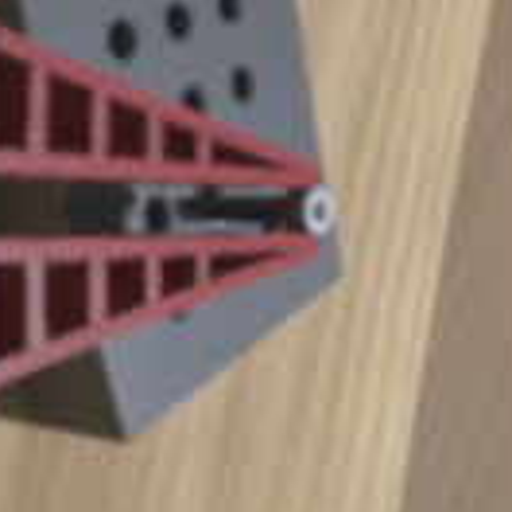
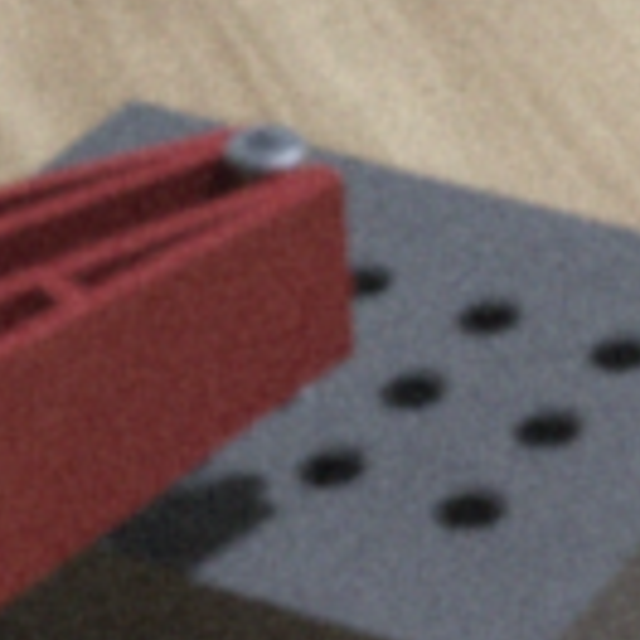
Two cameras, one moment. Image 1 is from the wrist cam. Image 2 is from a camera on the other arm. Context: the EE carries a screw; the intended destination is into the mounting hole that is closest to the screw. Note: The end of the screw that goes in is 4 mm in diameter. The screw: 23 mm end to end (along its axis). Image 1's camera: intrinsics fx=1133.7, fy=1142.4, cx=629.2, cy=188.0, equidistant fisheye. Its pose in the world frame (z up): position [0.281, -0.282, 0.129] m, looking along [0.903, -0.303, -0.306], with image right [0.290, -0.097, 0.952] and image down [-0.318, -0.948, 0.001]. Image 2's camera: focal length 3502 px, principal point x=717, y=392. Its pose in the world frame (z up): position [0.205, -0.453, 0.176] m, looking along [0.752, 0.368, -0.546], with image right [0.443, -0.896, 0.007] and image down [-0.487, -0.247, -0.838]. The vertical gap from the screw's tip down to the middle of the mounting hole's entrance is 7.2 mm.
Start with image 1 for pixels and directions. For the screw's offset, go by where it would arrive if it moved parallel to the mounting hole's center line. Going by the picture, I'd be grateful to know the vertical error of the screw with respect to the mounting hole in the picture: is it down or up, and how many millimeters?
Up, 1 mm
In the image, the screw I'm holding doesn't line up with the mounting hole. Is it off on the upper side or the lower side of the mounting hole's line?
upper
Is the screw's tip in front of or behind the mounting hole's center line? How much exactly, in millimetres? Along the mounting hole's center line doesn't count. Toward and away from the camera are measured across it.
3 mm in front
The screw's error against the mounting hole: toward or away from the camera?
Toward
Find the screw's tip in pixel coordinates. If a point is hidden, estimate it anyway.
x=183, y=208
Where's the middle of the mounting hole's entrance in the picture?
x=158, y=215
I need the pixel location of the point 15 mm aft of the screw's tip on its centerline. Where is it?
x=270, y=210
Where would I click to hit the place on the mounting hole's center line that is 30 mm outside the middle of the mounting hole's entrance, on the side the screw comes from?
x=333, y=218
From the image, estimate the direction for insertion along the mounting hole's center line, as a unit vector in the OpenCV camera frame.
[-0.95, 0.00, 0.31]
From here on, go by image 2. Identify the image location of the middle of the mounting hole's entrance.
x=327, y=465
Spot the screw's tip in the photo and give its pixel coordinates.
x=284, y=397
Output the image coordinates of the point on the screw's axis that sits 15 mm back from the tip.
x=272, y=230
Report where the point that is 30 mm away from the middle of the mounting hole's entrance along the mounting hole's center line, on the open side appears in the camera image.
x=305, y=130
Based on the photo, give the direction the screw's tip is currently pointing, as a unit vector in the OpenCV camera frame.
[-0.01, 0.84, 0.55]
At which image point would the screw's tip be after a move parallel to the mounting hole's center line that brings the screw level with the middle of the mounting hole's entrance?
x=290, y=473
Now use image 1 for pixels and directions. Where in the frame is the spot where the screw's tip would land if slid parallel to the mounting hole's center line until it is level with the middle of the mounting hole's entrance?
x=145, y=208
